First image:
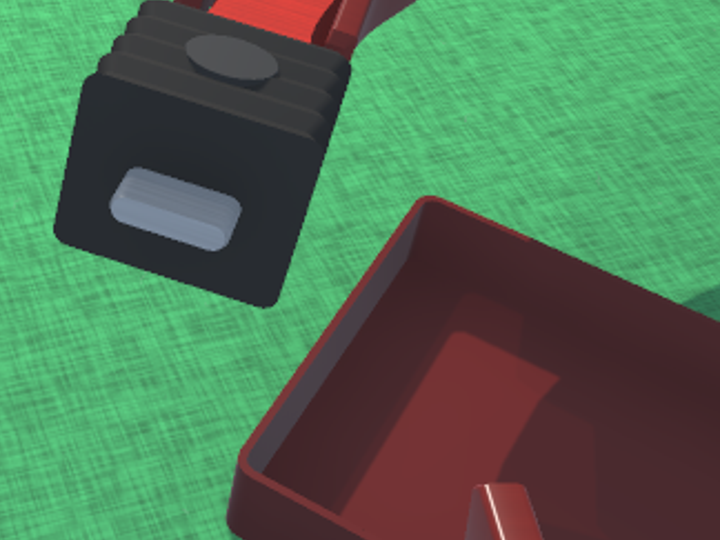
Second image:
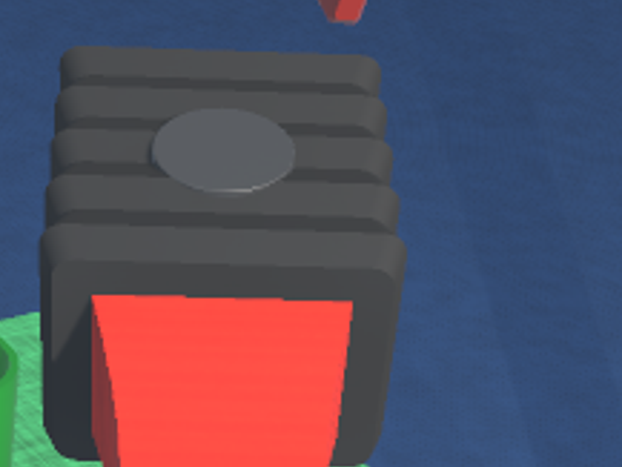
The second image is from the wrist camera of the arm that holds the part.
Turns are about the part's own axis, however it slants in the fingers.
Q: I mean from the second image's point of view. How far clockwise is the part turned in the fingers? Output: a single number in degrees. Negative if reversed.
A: 3
